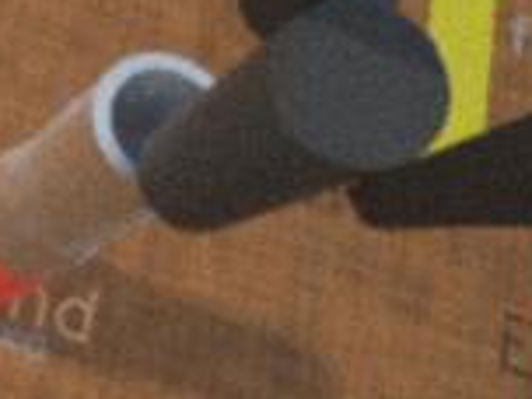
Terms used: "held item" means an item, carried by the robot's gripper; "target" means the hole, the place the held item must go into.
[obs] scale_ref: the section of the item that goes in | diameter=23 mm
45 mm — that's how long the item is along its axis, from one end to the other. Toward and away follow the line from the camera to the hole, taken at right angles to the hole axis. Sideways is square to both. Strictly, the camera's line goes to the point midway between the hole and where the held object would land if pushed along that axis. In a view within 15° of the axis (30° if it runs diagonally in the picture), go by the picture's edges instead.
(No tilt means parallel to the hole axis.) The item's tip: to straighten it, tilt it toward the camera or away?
Toward, by 6°.
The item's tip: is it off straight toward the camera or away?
Away, by 6°.
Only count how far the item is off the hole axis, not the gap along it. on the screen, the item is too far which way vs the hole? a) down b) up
a
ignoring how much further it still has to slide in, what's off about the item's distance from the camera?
it's too close
